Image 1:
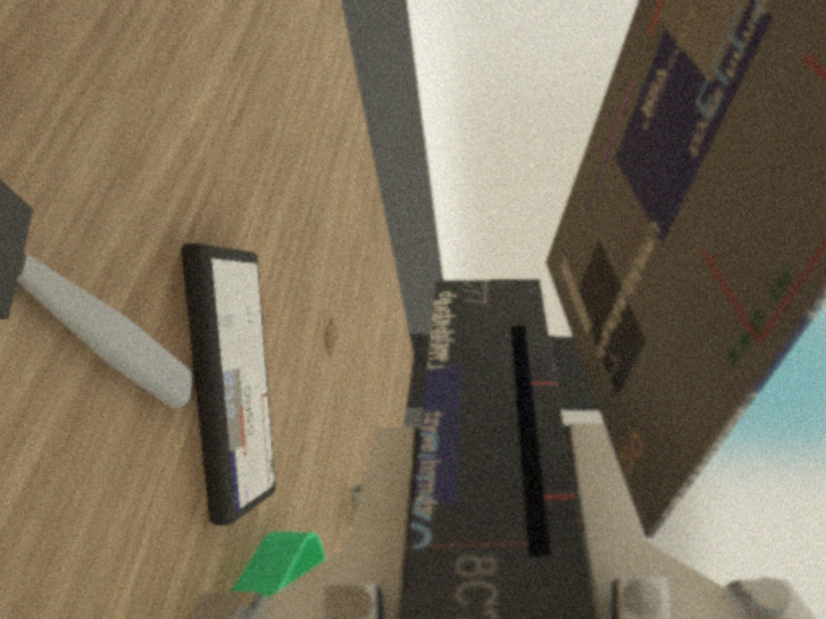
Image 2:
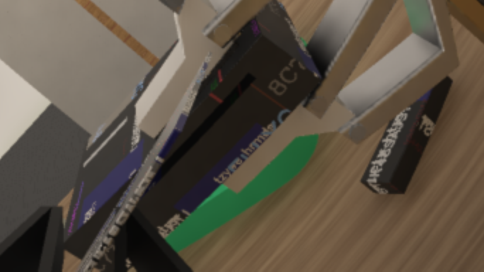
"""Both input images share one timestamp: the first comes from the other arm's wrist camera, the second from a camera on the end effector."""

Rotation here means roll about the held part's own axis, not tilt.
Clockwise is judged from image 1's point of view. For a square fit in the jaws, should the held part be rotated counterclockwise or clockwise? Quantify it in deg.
Counterclockwise, 30°
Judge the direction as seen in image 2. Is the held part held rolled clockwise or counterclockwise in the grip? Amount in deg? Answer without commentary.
Clockwise, 30°
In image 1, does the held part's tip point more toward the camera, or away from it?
Away
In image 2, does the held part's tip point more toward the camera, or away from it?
Away
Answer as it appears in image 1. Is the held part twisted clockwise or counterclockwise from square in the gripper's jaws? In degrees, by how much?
Clockwise, 30°
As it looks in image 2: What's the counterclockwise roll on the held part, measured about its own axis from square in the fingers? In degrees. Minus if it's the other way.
-30
